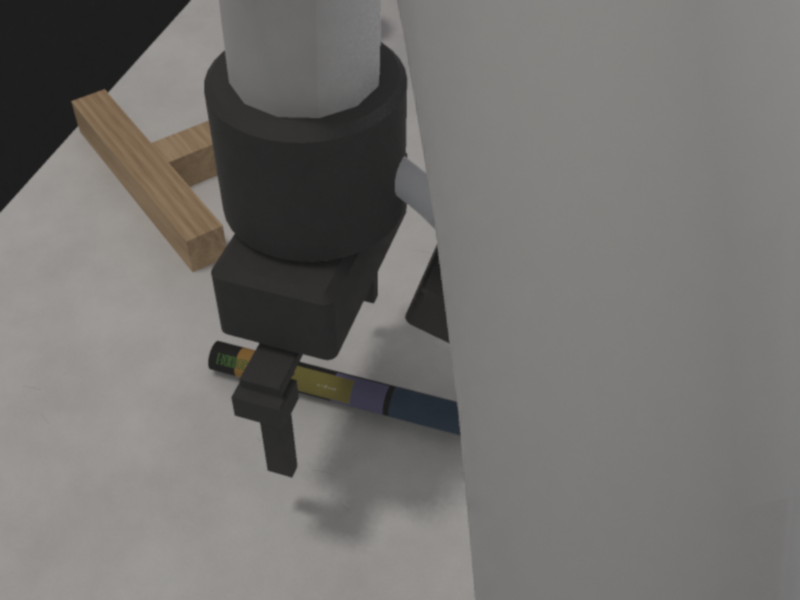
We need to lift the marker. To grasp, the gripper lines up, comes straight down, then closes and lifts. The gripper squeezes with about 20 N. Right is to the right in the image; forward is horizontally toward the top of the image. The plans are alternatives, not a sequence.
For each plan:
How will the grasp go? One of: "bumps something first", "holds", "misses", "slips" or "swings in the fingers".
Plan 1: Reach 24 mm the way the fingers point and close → holds
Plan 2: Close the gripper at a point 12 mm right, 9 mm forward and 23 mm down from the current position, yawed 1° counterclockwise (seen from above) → holds
